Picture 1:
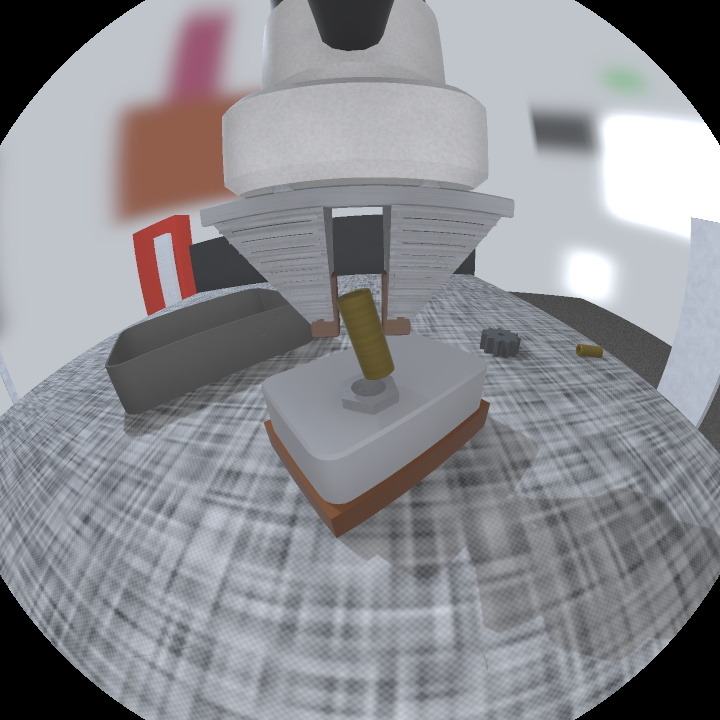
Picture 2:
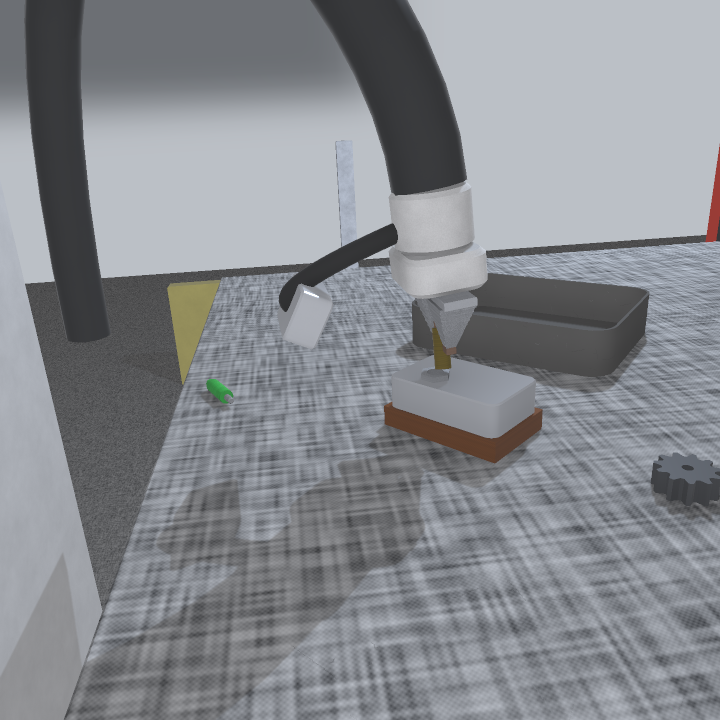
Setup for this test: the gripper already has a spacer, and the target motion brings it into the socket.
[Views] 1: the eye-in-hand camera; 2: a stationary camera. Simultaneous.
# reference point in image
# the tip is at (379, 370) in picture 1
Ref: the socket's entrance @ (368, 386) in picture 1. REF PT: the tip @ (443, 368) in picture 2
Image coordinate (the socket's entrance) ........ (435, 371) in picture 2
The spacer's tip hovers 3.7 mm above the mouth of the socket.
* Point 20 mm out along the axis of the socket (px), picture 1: (366, 335)
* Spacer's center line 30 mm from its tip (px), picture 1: (353, 295)
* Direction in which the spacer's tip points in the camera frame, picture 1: [0.31, 0.85, 0.41]
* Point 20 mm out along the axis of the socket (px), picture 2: (435, 346)
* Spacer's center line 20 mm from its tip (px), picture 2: (441, 341)
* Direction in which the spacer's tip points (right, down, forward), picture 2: [0.09, 0.99, 0.10]
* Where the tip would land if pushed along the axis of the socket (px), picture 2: (443, 373)
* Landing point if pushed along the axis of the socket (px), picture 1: (379, 379)
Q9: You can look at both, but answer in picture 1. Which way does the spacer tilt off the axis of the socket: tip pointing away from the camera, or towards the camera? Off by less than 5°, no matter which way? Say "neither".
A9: neither
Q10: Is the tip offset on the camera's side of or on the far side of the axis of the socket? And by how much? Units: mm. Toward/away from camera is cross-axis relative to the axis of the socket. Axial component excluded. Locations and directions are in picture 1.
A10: Far side, 5 mm
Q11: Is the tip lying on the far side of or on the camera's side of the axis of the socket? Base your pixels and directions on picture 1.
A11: Far side
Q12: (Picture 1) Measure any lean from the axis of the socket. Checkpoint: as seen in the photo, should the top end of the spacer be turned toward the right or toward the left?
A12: right
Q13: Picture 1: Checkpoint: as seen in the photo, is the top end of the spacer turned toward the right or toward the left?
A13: left
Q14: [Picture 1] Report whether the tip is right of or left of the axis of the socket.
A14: Right
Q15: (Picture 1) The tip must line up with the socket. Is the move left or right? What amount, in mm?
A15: Left, 4 mm
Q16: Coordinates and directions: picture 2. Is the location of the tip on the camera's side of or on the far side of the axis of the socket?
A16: Camera's side
